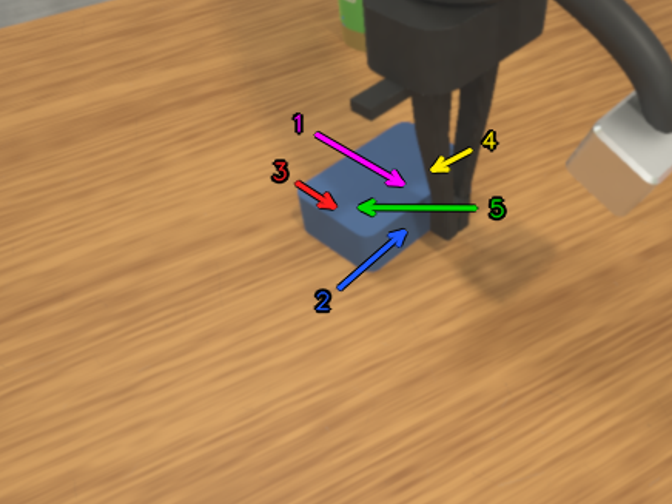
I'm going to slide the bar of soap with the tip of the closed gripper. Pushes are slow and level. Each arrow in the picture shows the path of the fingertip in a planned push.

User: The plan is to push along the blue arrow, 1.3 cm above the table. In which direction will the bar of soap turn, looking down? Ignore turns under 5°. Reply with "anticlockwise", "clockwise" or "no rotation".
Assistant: anticlockwise
